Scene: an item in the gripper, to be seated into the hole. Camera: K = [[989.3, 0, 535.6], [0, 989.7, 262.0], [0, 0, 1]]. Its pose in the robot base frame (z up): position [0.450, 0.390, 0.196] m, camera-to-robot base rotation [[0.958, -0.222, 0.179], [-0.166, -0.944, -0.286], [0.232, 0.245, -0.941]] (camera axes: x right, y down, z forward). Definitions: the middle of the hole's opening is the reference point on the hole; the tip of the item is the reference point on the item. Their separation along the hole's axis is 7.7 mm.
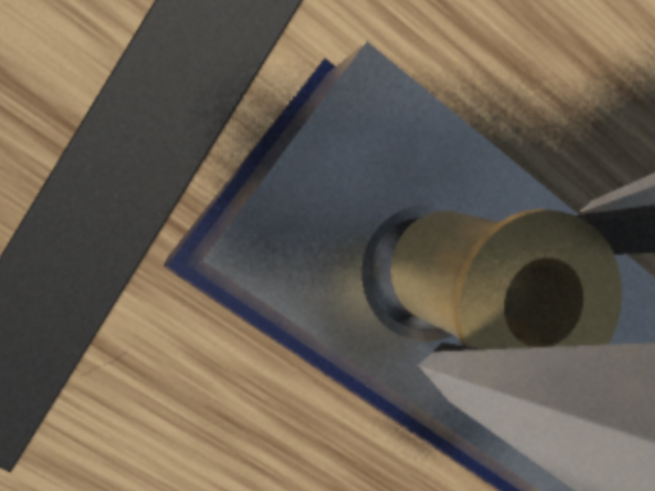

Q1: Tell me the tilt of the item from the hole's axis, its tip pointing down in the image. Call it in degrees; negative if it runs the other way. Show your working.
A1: Tip at (444, 266)
30 mm back along its center line: (533, 298)
If it were straight, that would be at (519, 264)
The difference has a component of 35.2 px down in the image
At about 7.32 px/mm, that's 35.2 / 7.32 = 4.8 mm
Its tail end leans asin(4.8 / 30) = 9° that way, so its tip points up in the image
Final answer: -9
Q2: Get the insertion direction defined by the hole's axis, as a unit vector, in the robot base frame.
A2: [-0.25, -0.21, -0.95]
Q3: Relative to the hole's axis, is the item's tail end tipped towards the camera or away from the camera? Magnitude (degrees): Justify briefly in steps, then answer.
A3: Tip at (444, 266)
30 mm back along its center line: (533, 298)
If it were straight, that would be at (519, 264)
The difference has a component of 14.3 px away from the camera
At about 6.67 px/mm, that's 14.3 / 6.67 = 2.1 mm
Its tail end leans asin(2.1 / 30) = 4° that way, so its tip points towards the camera
Final answer: away, 4°
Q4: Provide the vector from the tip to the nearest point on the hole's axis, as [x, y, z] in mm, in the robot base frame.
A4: [-0.4, -0.9, 0.3]
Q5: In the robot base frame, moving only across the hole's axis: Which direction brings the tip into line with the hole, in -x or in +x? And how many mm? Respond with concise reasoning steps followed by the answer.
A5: Move down in the image ≈ 1.0 mm, along [-0.19, -0.95, 0.26]
Move away from the camera ≈ -0.2 mm, along [0.95, -0.25, -0.19]
x: 1.0 × -0.19 + -0.2 × 0.95 = -0.4 mm
Final answer: -x, 0.4 mm
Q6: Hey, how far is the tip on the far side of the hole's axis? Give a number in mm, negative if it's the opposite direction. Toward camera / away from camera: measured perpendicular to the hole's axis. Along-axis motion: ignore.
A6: 0.2
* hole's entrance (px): (428, 273)
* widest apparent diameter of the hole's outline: 113 px
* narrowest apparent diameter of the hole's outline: 107 px
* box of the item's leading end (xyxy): [391, 210, 495, 322]
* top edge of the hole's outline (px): (426, 216)
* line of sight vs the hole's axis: 19°
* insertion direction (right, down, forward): [-0.42, 0.02, 0.91]
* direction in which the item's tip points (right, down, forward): [-0.48, -0.14, 0.86]
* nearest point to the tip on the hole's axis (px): (443, 272)
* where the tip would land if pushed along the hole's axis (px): (429, 267)
